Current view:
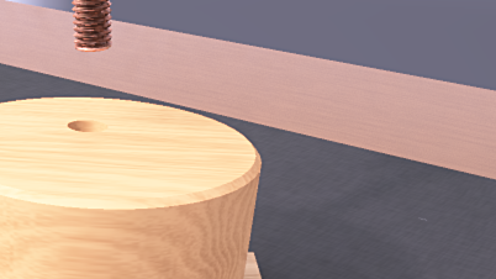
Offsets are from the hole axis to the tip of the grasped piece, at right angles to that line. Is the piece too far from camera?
Yes

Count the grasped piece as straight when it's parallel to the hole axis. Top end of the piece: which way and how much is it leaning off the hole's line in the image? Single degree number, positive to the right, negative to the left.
-5°

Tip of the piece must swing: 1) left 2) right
1

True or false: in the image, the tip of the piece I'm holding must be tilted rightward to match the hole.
False
